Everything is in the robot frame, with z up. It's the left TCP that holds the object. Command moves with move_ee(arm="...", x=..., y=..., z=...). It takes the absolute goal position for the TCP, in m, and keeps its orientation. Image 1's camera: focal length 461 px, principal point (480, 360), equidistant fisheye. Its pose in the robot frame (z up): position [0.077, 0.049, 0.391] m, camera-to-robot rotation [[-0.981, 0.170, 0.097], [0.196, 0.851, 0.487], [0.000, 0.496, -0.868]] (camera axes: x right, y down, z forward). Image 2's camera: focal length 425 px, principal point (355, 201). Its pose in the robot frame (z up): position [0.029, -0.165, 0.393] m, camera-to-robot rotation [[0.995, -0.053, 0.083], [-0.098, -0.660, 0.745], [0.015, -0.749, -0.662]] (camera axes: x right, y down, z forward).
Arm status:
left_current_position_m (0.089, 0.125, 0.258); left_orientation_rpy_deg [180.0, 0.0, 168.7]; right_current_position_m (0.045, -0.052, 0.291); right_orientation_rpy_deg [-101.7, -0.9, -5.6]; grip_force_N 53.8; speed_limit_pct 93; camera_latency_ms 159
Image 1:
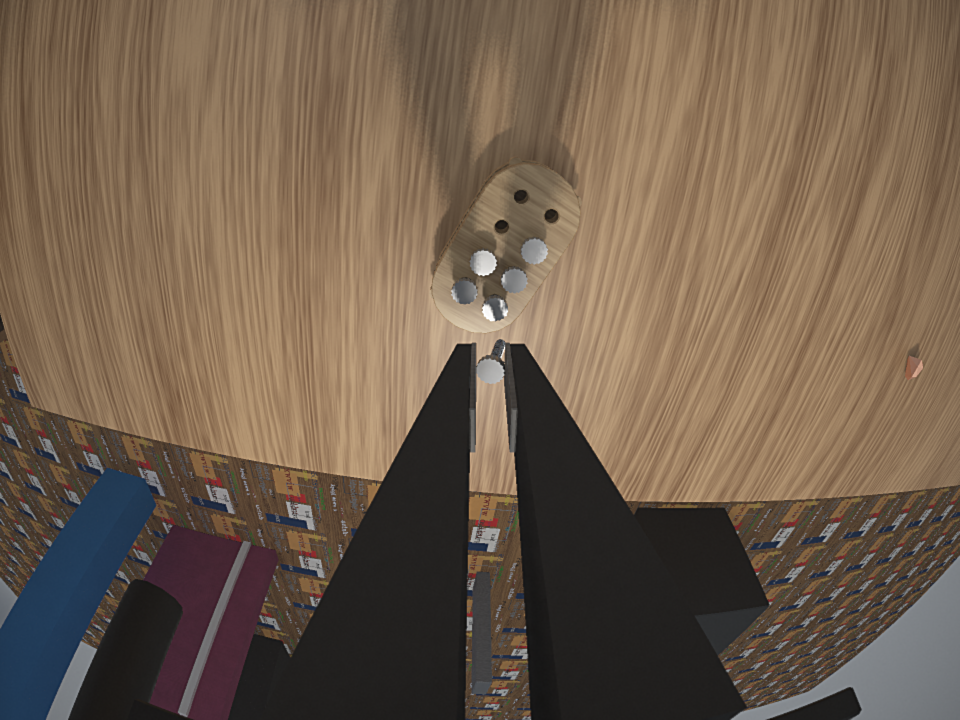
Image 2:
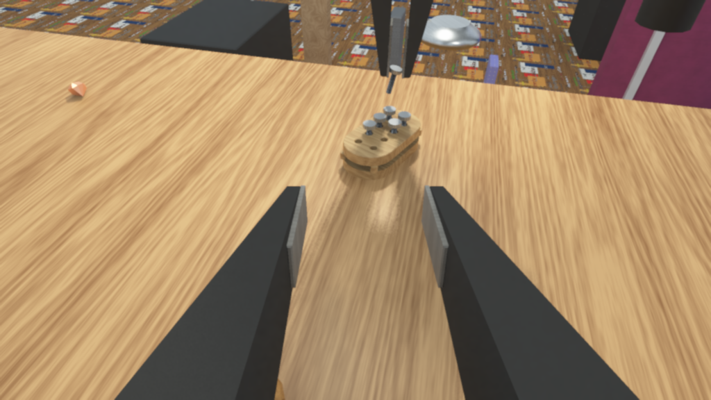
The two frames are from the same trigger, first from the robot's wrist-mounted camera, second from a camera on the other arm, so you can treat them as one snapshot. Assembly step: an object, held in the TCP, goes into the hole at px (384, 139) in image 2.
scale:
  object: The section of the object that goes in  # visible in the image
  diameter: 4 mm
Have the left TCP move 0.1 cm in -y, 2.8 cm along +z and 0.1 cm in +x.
move_ee(arm="left", x=0.090, y=0.124, z=0.286)
